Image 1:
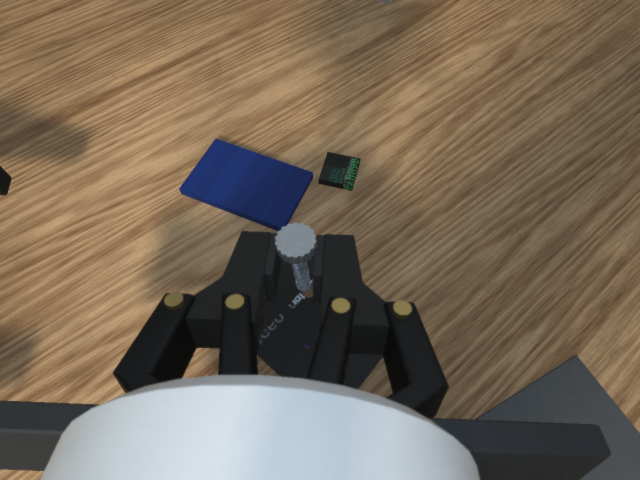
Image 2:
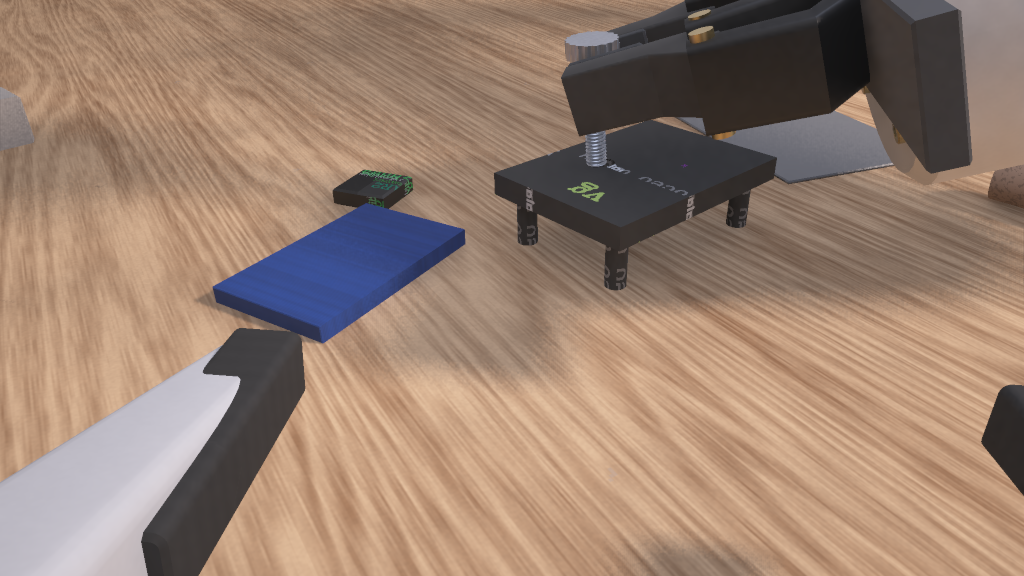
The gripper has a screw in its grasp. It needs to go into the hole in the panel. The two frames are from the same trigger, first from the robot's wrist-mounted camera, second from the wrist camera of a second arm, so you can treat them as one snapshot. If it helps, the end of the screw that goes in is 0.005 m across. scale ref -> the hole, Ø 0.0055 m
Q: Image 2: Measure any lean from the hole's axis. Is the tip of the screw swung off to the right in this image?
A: Yes.

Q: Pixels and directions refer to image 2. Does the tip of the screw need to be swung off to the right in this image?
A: No.

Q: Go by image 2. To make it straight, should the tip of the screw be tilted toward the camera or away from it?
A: The tip should be tilted 2° toward the camera.

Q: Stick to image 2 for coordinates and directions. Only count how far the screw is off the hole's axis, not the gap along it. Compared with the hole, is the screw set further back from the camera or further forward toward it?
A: Further forward

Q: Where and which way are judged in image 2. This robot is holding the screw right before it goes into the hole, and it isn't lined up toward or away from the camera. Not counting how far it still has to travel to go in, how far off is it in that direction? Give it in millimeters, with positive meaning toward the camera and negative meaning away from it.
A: +2 mm

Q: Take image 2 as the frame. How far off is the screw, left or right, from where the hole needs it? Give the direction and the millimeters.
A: 2 mm left
